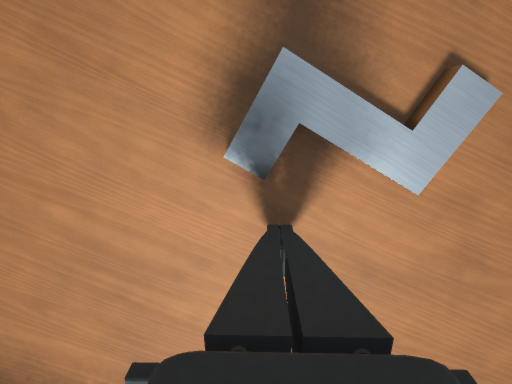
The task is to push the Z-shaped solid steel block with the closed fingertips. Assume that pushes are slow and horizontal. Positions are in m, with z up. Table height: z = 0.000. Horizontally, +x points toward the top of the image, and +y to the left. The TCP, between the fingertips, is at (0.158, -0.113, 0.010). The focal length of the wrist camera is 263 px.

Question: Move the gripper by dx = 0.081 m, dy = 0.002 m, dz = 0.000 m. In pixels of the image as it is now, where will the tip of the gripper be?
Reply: (279, 109)

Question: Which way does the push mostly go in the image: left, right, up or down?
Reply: up

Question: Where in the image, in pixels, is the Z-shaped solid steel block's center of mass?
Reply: (351, 125)

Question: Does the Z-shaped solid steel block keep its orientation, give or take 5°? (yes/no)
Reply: no
